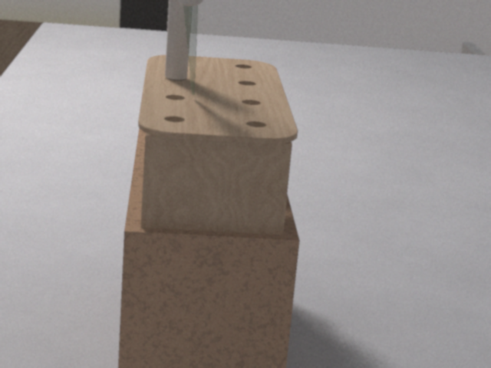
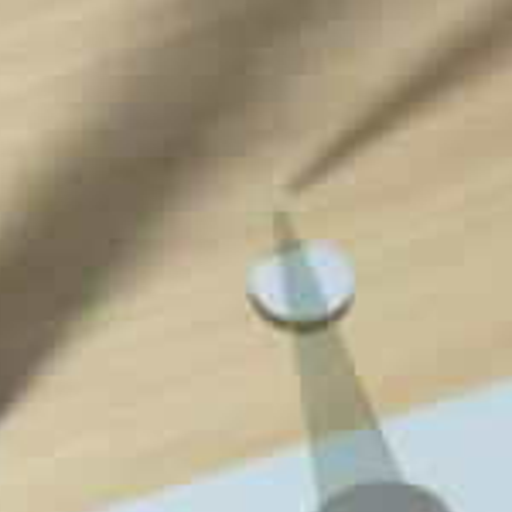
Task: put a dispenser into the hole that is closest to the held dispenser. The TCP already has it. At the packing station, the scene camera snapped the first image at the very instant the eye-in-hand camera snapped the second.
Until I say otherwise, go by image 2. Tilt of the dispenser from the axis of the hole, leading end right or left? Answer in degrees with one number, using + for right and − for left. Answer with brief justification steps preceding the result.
Leading end at (279, 215)
30 mm back along its center line: (342, 429)
If it were straight, that would be at (275, 418)
The difference has a component of 67.1 px right
At about 14.36 px/mm, that's 67.1 / 14.36 = 4.7 mm
Its back end leans asin(4.7 / 30) = 9° that way, so its leading end points left
=> -9

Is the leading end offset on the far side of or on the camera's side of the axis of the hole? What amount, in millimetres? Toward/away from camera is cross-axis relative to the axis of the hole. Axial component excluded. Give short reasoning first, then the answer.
Image 2: leading end at (279, 215), hole at (301, 288)
Image 1: leading end at (193, 94), hole at (175, 97)
Let g be the gap along the axis, d the offset away from image 2's camera, and s the offset to the right in image 2
s ≈ -1.9 mm
In image 2 it looks -5.8 mm out along the axis: 0.49 g + 0.87 d + 0.01 s = -5.8
In image 1 it looks 1.8 mm out along the axis: 0.96 g + 0.1 d - 0.25 s = 1.8
Solving: g = 2.2 mm, d = -7.9 mm
=> camera's side, 7.9 mm

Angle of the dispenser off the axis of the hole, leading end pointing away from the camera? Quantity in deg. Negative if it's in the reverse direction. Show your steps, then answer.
If it were straight, the dispenser would be seen about 28° from end-on
It's seen about 31° from end-on
Its back end leans 31 - 28 = 3° away from the camera, so its leading end points towards the camera
=> -3

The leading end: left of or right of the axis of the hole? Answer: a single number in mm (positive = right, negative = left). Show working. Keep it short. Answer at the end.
Leading end at (279, 215), hole at (301, 288)
Gap along the axis ≈ 2.2 mm
Pushed straight in, it lands at (279, 202)
Its miss has a component of 23.0 px left
Scale that way ≈ 12.21 px/mm
Offset = 23.0 / 12.21 = 1.9 mm
=> -1.9
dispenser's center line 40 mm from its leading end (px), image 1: (190, 8)
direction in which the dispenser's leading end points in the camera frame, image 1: [0.00, 0.89, 0.46]
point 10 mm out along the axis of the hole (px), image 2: (301, 350)
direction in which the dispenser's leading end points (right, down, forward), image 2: [-0.19, -0.60, 0.78]
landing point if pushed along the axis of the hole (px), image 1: (193, 99)
